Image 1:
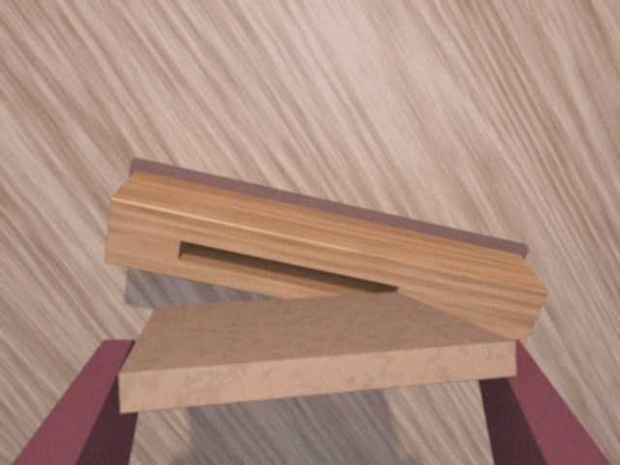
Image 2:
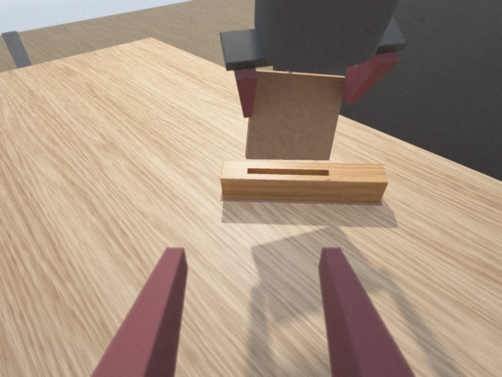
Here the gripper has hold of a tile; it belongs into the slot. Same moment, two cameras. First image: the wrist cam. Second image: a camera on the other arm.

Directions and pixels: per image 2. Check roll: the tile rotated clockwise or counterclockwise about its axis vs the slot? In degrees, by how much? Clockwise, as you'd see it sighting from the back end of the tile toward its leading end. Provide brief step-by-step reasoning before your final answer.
Across its leading end, its midline runs from (245, 157) to (327, 159)
Matched to the slot, that would run from (245, 154) to (330, 162)
So it's rolled about 13° counterclockwise
Final answer: Counterclockwise, 13°
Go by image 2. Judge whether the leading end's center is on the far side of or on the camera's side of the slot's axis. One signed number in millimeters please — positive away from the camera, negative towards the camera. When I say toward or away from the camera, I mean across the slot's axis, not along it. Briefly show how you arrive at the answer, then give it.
Image 2: leading end at (287, 158), slot at (287, 171)
Image 1: leading end at (281, 310), slot at (289, 273)
Let g be the gap along the axis, d the offset away from image 2's camera, and s the offset to the right in image 2
s ≈ -0.9 mm
In image 2 it looks 9.9 mm out along the axis: 0.69 g + 0.72 d = 9.9
In image 1 it looks 9.8 mm out along the axis: 0.46 g - 0.87 d + 0.19 s = 9.8
Solving: g = 17.0 mm, d = -2.5 mm
Final answer: -2.5
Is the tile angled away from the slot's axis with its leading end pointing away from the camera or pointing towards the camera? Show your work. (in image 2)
If it were straight, the tile would be seen about 46° from end-on
It's seen about 69° from end-on
Its back end leans 69 - 46 = 23° away from the camera, so its leading end points towards the camera
Final answer: Towards
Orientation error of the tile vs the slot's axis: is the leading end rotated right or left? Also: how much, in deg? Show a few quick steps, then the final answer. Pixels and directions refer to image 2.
Leading end at (287, 158)
50 mm back along its center line: (298, 90)
If it were straight, that would be at (292, 101)
The difference has a component of 5.1 px right
At about 1.53 px/mm, that's 5.1 / 1.53 = 3.3 mm
Its back end leans asin(3.3 / 50) = 4° that way, so its leading end points left
Final answer: Left, 4°
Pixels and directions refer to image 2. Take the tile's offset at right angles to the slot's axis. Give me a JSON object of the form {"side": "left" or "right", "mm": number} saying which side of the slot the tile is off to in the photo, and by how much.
{"side": "left", "mm": 0.9}
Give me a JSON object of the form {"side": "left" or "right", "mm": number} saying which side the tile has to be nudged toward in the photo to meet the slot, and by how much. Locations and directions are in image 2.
{"side": "right", "mm": 0.9}
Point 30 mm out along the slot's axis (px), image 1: (285, 330)
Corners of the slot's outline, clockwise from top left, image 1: (180, 240), (399, 286), (392, 305), (177, 260)
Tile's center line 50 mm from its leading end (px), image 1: (317, 357)
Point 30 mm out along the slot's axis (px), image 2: (290, 143)
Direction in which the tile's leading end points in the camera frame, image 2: [-0.09, 0.89, 0.45]
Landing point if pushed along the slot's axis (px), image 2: (286, 174)
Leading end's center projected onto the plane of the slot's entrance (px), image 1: (284, 280)
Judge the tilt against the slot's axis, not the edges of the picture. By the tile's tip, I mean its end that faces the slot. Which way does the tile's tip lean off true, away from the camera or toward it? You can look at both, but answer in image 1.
Away
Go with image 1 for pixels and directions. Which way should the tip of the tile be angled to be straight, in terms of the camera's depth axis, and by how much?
Toward the camera, 22°
